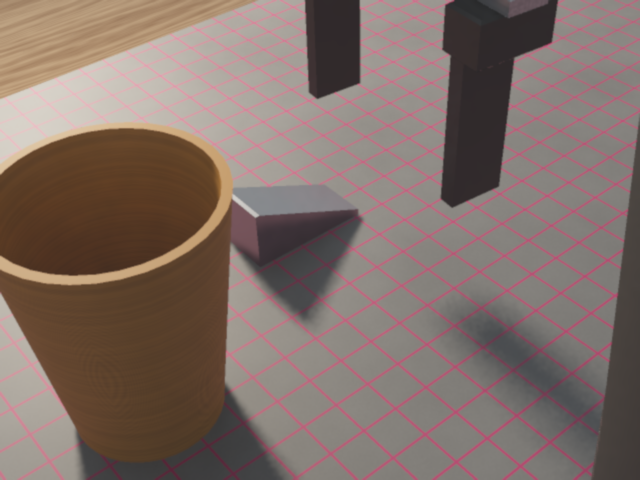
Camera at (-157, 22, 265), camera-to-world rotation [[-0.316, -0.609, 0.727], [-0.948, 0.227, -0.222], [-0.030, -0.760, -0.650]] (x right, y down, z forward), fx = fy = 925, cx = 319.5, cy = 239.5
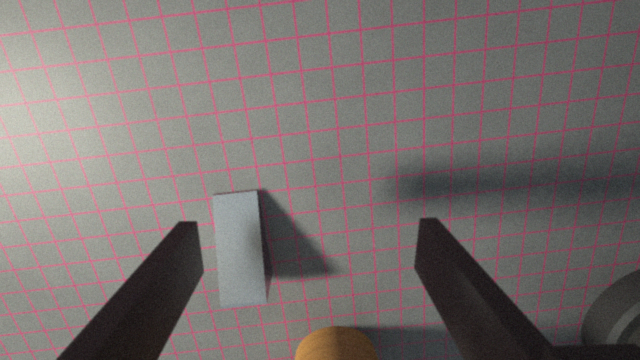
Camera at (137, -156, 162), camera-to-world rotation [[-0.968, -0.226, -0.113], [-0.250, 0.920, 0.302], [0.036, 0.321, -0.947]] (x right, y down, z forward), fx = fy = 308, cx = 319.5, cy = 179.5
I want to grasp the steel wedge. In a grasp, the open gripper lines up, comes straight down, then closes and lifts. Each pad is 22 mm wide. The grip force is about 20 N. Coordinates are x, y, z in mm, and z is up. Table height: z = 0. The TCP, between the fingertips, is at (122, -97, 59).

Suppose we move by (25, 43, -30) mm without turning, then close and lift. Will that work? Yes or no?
No

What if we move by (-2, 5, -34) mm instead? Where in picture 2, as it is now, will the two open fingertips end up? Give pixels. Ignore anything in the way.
(226, 219) and (393, 217)

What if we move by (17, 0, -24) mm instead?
(179, 210) and (363, 208)

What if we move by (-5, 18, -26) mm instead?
(224, 252) and (395, 249)
